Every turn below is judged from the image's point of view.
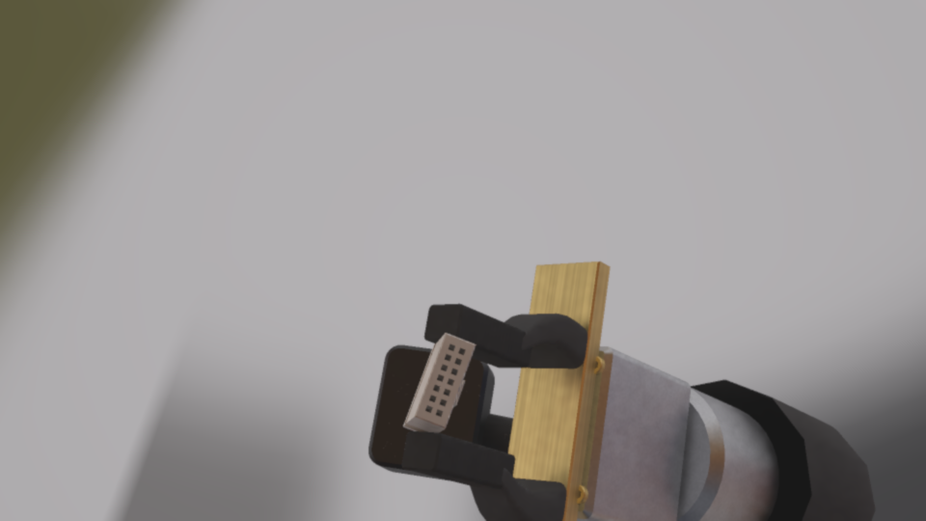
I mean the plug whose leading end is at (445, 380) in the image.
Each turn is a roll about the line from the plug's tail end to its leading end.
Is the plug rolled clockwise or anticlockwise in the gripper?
Clockwise
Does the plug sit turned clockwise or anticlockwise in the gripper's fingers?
Clockwise
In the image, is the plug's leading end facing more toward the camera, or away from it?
Toward
